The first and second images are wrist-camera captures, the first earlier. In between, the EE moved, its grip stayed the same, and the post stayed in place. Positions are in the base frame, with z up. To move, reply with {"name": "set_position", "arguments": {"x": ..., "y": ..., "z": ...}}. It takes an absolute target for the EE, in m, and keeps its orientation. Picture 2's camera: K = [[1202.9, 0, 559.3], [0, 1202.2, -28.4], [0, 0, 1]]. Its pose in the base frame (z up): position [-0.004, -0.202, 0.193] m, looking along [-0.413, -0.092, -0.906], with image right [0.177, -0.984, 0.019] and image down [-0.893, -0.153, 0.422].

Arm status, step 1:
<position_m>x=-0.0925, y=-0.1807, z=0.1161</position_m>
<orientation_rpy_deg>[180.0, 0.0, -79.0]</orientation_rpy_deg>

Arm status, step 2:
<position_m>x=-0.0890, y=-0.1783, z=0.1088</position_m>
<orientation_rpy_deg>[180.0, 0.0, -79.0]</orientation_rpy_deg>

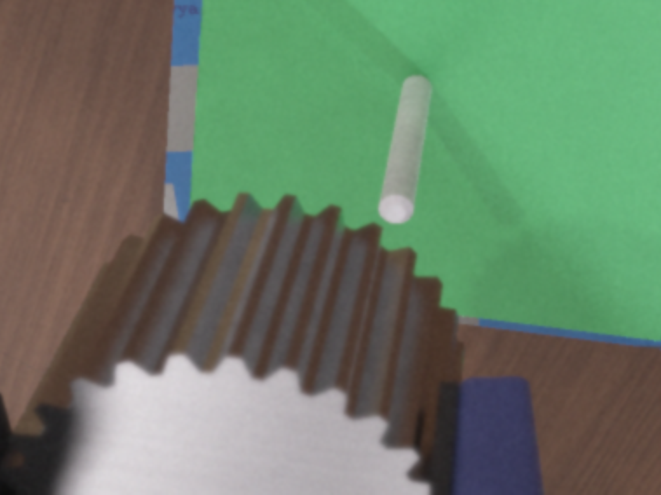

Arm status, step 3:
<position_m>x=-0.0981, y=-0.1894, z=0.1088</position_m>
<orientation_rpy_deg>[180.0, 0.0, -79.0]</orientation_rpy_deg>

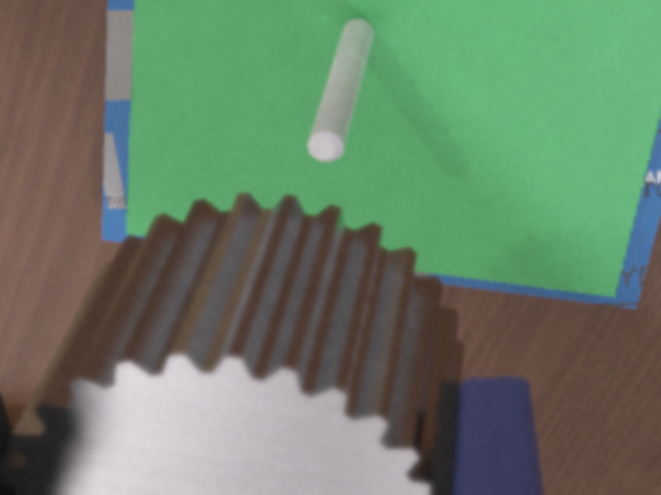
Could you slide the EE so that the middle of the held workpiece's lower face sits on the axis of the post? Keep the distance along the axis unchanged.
{"name": "set_position", "arguments": {"x": -0.1023, "y": -0.1880, "z": 0.1088}}
